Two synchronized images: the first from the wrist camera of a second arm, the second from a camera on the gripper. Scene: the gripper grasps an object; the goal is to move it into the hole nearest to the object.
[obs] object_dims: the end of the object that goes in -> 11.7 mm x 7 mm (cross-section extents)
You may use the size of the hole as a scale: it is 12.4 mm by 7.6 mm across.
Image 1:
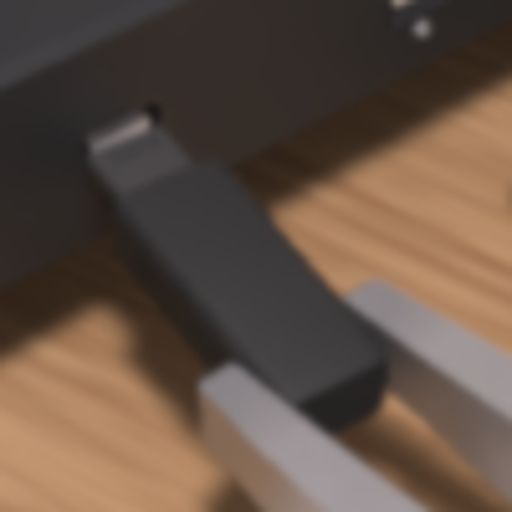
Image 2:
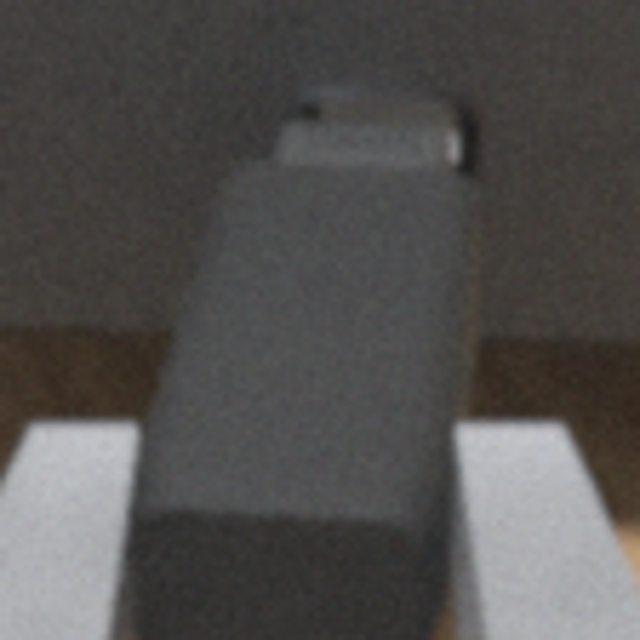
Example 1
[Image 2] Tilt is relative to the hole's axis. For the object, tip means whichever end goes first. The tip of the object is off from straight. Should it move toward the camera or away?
away
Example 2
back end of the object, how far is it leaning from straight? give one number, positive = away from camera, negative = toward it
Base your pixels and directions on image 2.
+5°
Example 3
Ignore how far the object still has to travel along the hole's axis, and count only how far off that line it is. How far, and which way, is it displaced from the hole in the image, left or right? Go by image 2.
2 mm left
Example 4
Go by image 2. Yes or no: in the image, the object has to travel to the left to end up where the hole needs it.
No
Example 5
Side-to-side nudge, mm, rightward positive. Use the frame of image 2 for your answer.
2 mm
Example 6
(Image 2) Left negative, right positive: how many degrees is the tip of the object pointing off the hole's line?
7°
